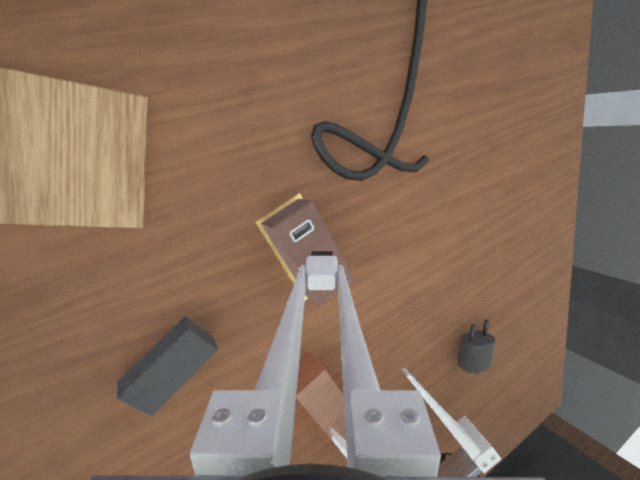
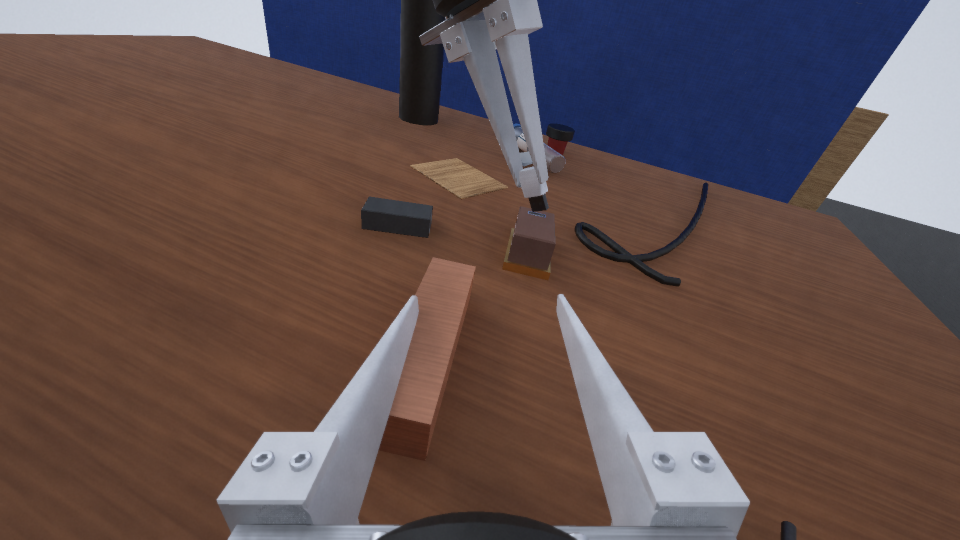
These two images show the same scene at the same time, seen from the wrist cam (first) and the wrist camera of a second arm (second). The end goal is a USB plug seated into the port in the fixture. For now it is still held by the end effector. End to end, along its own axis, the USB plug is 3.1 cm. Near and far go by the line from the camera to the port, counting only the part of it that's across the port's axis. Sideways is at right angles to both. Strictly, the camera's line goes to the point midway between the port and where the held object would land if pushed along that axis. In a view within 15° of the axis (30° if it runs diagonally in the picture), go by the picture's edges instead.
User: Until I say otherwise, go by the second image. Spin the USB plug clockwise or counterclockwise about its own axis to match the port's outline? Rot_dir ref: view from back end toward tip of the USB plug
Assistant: counterclockwise

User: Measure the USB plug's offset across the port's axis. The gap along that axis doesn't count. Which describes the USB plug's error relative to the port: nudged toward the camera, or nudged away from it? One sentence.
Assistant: It's nudged toward the camera.

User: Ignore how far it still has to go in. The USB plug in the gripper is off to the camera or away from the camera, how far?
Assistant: To the camera, 15.0 mm.

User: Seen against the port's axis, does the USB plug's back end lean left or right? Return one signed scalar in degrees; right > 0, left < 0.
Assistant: -29.3

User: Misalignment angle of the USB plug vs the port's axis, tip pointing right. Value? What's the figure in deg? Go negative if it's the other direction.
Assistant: 29.3

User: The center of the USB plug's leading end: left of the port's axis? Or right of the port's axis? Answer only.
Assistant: right

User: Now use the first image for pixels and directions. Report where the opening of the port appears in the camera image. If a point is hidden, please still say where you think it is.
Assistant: [302, 230]

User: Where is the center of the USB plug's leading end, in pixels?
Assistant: [322, 254]

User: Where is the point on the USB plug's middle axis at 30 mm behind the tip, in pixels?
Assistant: [321, 281]

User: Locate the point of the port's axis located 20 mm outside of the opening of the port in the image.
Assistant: [317, 236]

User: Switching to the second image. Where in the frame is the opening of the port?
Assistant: [536, 214]

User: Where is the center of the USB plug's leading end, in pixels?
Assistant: [540, 210]

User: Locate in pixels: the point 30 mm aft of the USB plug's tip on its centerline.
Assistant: [529, 170]

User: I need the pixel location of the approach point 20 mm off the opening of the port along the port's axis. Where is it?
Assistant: [543, 189]

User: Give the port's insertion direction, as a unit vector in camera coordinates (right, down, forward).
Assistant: [-0.18, 0.86, 0.48]

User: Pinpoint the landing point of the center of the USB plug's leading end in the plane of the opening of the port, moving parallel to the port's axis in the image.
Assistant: [537, 221]

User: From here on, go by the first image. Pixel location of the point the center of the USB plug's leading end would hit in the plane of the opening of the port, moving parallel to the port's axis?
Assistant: [315, 251]

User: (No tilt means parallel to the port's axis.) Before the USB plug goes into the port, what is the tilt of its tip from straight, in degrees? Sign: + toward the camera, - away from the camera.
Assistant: -19.1°

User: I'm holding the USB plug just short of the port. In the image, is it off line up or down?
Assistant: down

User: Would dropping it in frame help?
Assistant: No
